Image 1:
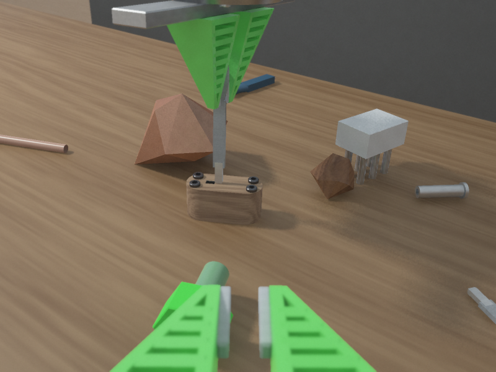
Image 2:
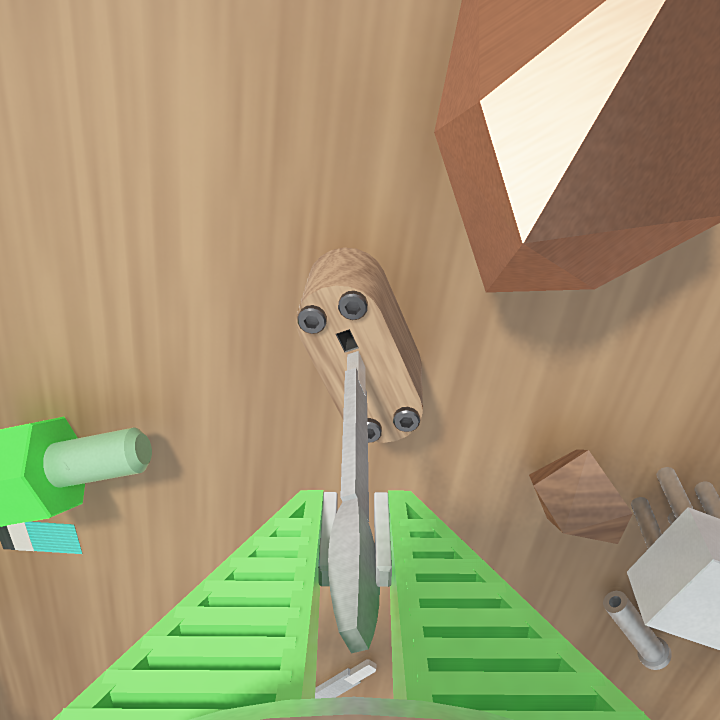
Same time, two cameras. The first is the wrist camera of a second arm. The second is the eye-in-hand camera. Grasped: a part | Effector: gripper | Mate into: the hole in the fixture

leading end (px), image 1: [218, 182]
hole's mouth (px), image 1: [210, 182]
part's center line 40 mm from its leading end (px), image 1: [219, 111]
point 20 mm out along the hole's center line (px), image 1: [210, 149]
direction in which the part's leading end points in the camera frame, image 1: [-0.04, 0.90, 0.44]
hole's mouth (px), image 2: [347, 341]
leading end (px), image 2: [356, 358]
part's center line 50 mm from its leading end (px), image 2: [354, 526]
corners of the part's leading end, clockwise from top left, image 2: [349, 353], [358, 351], [363, 363], [354, 366]
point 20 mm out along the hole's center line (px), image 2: [338, 395]
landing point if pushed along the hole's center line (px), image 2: [356, 358]
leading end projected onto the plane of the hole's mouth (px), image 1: [218, 182]

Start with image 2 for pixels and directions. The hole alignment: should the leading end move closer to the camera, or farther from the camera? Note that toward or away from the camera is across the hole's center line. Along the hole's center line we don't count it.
closer

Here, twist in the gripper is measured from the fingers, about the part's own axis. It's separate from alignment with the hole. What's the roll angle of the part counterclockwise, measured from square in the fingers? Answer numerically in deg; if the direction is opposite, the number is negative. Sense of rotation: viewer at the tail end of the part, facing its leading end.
20.8

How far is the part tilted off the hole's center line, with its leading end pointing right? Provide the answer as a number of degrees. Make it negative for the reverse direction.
-3.4

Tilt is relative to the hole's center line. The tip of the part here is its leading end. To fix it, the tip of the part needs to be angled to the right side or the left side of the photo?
It needs to be angled to the right side.

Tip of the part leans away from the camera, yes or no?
Yes

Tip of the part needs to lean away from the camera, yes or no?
No

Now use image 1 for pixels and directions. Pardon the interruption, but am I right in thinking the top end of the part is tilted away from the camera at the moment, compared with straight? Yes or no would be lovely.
Yes

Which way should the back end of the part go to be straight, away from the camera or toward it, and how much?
Toward the camera, 4.0 degrees.
